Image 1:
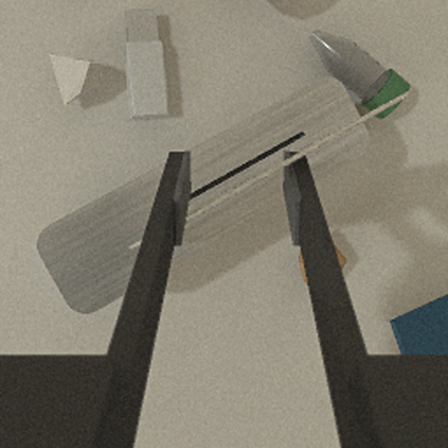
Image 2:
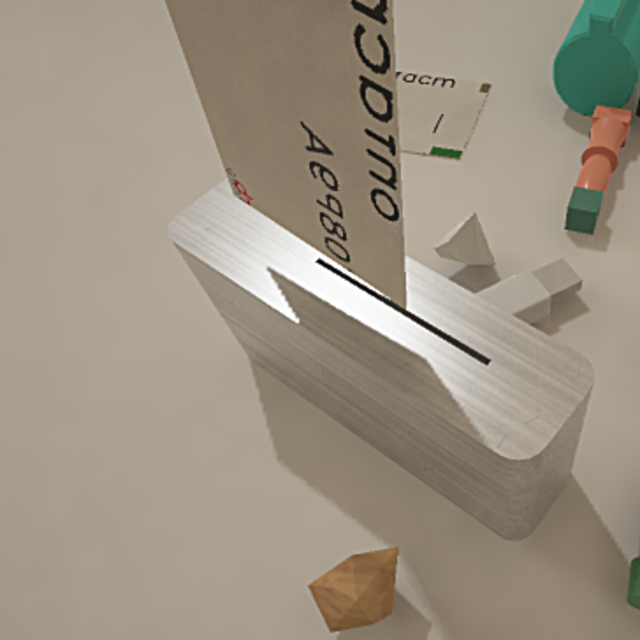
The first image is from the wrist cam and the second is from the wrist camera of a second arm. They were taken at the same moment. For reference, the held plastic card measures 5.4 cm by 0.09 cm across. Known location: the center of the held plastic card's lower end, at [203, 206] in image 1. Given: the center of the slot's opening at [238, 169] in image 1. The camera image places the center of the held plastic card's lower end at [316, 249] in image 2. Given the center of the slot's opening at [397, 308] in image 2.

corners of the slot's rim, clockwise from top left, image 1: [169, 205], [301, 131], [304, 136], [171, 210]
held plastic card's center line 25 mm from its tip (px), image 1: [223, 195]
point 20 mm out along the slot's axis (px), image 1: [254, 165]
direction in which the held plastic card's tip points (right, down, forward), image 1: [-0.28, 0.16, 0.95]
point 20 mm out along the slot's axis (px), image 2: [383, 247]
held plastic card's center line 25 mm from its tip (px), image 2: [295, 154]
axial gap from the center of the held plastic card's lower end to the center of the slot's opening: 12 mm
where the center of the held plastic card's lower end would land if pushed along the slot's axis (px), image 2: [329, 284]
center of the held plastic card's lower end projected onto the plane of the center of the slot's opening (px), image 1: [196, 206]
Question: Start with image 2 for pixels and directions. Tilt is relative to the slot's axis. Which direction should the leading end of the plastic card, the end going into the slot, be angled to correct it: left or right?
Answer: right
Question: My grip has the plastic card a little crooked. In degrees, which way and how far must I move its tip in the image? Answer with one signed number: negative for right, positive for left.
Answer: -6°
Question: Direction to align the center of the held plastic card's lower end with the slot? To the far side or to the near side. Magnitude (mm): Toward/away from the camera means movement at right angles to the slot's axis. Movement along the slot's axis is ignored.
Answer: 13 mm to the near side
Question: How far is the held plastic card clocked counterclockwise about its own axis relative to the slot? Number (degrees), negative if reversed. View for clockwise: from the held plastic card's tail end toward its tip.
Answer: 0
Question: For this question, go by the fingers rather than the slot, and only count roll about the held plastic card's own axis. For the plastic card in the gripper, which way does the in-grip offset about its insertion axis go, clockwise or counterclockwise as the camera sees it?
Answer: counterclockwise
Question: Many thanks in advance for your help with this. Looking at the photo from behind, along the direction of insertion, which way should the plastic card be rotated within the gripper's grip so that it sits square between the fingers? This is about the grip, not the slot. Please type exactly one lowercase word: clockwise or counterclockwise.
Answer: clockwise
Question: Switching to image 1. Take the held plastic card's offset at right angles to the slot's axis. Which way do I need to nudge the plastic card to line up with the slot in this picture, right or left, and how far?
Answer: Right, 15 mm
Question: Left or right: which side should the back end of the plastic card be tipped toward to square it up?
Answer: Left
